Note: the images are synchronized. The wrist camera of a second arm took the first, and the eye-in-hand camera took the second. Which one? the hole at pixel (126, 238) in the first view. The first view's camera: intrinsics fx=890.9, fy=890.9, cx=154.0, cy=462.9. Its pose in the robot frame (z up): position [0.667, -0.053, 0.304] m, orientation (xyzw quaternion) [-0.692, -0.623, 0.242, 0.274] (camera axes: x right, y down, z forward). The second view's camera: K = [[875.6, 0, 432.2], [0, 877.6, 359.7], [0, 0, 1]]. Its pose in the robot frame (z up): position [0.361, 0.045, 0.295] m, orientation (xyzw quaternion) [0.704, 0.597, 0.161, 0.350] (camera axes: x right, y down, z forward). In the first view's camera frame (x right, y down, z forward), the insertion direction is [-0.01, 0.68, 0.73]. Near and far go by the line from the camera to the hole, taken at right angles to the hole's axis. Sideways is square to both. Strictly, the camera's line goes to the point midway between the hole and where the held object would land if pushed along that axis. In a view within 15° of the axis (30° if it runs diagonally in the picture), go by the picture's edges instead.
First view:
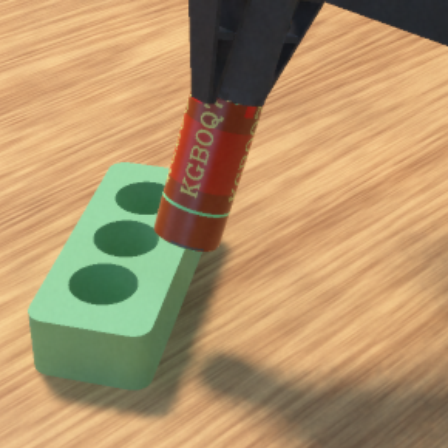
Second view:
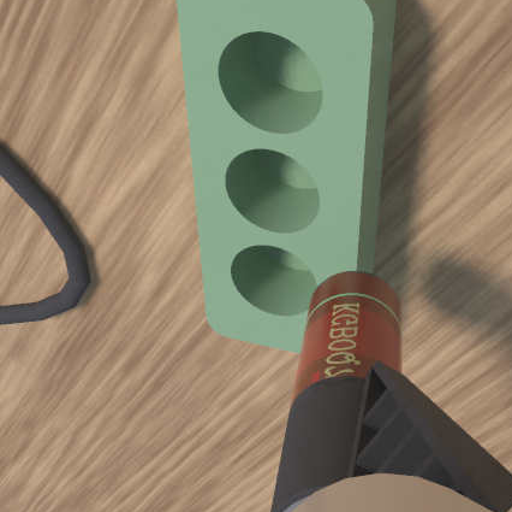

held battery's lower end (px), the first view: x=186, y=237
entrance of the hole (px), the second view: x=272, y=192
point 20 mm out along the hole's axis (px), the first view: x=124, y=175
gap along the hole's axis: 12.9 mm
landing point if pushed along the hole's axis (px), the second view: x=371, y=271
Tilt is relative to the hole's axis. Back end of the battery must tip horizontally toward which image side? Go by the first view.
Left
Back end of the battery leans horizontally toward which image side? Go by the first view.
Right
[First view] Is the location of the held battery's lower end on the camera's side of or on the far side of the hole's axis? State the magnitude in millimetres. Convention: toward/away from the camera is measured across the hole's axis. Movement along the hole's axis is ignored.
camera's side, 19.3 mm
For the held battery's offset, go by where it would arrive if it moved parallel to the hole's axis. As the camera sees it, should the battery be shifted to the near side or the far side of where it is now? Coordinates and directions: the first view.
the far side
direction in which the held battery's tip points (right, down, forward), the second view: [-0.03, -0.52, 0.85]
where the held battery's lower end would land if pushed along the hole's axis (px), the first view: x=184, y=277
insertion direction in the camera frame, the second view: [0.19, -0.68, 0.70]
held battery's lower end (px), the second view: x=355, y=311
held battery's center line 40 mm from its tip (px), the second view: x=344, y=431
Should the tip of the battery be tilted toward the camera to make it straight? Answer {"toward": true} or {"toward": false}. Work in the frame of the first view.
{"toward": false}
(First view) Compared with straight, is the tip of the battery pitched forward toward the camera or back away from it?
The tip is pitched forward toward the camera.
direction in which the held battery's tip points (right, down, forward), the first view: [-0.25, 0.79, 0.56]
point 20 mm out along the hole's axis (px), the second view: x=237, y=253
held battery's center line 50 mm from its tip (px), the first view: x=243, y=41
